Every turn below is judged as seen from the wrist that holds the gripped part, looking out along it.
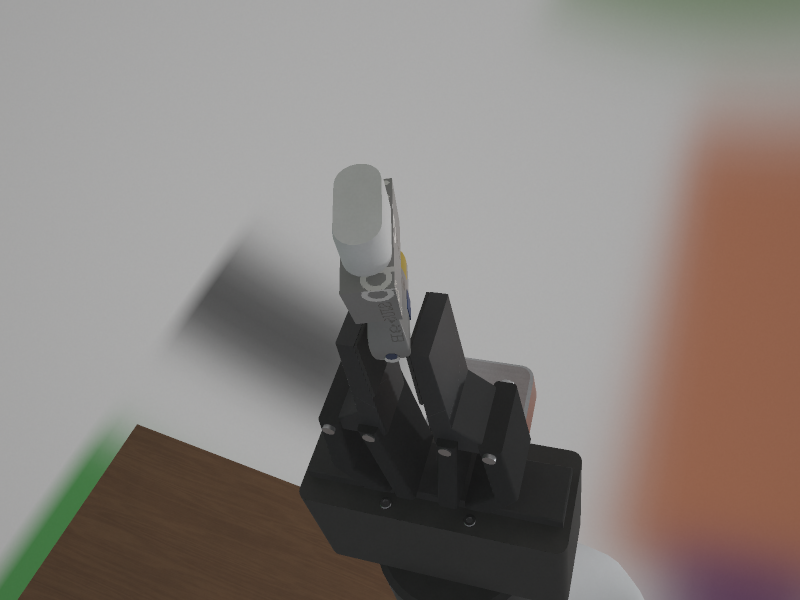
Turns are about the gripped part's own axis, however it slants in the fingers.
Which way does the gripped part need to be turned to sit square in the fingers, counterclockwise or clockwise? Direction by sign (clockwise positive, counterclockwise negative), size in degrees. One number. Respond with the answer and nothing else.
-17
